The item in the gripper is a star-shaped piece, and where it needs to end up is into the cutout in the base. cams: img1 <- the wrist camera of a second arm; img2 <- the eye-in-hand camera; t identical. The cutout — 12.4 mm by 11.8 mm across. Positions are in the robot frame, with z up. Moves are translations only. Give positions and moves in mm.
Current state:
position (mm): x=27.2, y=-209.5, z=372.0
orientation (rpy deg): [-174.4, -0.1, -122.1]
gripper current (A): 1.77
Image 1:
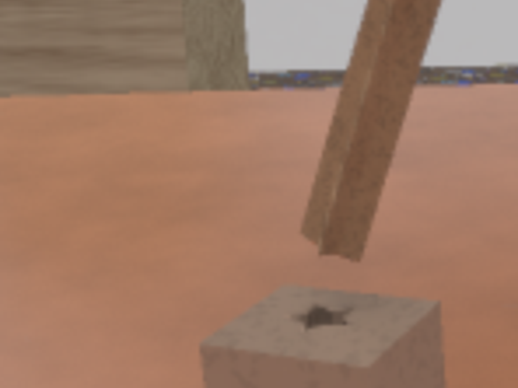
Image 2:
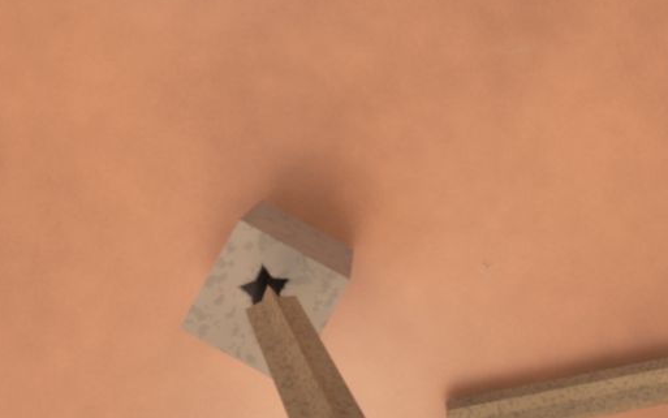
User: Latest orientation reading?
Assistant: [-174.4, -0.1, -122.1]
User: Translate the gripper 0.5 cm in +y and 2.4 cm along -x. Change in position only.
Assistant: x=-24.0, y=5.0, z=0.0
